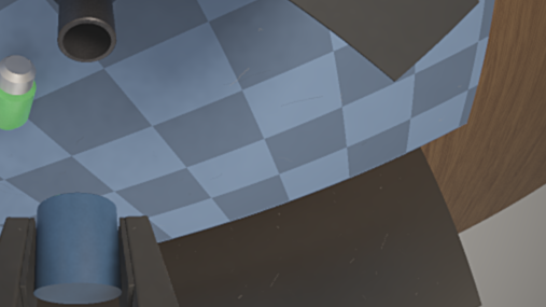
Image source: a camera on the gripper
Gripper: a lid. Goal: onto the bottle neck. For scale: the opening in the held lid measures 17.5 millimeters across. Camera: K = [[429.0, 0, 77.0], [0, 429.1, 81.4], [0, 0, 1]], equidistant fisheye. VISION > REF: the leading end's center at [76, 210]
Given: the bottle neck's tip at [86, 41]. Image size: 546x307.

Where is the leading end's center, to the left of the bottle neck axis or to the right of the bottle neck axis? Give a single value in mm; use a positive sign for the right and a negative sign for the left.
-3.4

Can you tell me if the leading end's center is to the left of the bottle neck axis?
Yes

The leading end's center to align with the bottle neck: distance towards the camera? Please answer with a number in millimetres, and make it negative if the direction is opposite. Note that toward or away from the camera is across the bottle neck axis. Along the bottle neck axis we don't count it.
19.5

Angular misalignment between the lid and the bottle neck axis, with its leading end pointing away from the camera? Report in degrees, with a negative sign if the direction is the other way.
-1

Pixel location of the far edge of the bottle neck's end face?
[87, 63]

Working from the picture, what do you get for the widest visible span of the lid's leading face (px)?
80

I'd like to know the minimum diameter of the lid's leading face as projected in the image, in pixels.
34

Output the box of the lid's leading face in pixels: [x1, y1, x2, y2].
[36, 191, 116, 226]

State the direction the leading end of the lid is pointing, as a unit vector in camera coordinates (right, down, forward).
[-0.01, -0.73, 0.68]

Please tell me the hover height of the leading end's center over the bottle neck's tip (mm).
41.5

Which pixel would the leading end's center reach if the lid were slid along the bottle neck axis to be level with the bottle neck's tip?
[76, 89]
